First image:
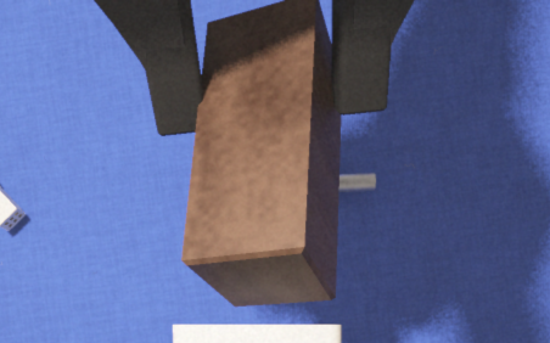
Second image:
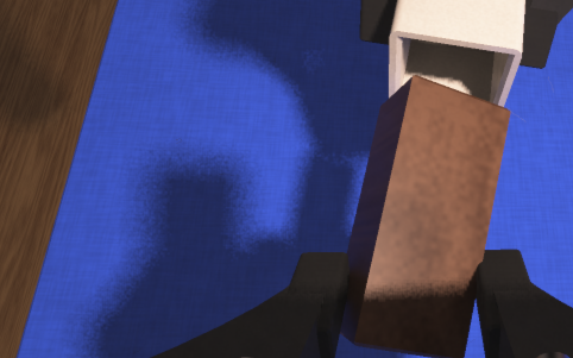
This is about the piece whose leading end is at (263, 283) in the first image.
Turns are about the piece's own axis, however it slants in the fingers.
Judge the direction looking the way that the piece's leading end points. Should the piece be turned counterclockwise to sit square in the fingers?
Yes
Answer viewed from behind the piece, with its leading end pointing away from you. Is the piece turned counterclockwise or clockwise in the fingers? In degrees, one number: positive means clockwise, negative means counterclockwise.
22
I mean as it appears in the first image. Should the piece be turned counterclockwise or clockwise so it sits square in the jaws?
Clockwise
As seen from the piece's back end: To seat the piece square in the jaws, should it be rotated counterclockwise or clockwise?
Counterclockwise
